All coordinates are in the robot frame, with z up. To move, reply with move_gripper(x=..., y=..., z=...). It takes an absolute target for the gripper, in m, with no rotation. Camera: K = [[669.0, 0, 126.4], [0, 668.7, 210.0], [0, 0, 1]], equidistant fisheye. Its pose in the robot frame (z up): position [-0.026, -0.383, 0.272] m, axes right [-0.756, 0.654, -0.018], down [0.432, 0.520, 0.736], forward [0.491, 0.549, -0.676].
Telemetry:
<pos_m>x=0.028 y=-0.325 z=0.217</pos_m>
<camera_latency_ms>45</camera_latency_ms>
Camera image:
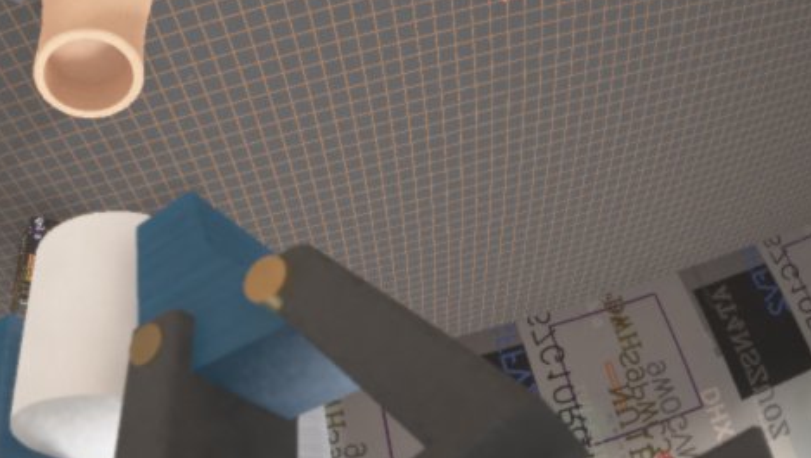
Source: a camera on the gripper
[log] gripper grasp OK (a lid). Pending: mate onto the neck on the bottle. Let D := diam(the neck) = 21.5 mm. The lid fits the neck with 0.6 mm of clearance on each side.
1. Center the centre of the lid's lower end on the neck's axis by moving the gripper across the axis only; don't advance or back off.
move_gripper(x=0.032, y=-0.332, z=0.217)
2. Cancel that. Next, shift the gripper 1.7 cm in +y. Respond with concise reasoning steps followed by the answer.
Now at x=0.028 y=-0.325 z=0.217
Move by x=0.000 y=0.017 z=0.000
x: 0.028 + 0.000 = 0.028
y: -0.325 + 0.017 = -0.308
z: 0.217 + 0.000 = 0.217
Answer: move_gripper(x=0.028, y=-0.308, z=0.217)
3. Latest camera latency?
45 ms
